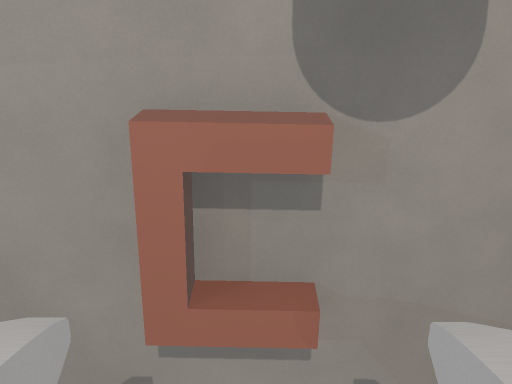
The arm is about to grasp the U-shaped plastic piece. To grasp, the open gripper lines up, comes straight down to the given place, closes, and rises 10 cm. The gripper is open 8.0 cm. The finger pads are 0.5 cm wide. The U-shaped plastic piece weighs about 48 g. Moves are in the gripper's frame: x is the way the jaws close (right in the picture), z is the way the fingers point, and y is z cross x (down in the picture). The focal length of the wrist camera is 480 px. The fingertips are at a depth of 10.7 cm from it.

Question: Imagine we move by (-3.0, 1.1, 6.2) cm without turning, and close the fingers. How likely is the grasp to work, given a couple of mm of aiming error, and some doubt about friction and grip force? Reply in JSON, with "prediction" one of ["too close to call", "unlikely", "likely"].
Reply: {"prediction": "likely"}

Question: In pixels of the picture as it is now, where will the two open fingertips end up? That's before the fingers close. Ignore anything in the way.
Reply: (52, 245) and (280, 248)

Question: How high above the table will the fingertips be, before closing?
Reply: 1.1 cm

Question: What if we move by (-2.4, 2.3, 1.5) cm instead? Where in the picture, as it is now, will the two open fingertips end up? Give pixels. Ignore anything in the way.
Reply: (12, 366) and (309, 369)
